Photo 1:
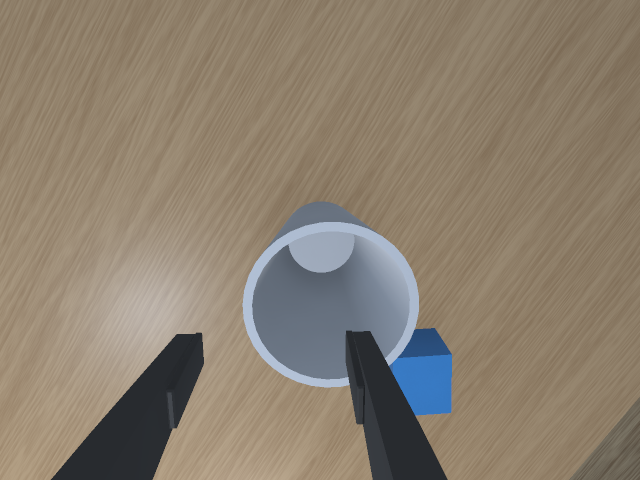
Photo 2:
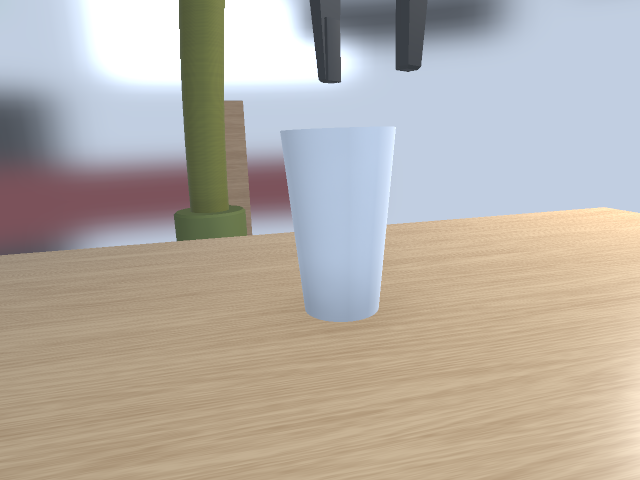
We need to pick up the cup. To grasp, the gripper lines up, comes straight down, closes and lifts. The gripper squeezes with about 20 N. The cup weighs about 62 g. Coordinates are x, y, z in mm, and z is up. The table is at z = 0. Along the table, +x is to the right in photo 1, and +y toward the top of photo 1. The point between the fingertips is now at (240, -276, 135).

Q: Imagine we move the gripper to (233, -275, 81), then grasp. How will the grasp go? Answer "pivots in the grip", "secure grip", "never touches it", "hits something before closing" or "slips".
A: secure grip
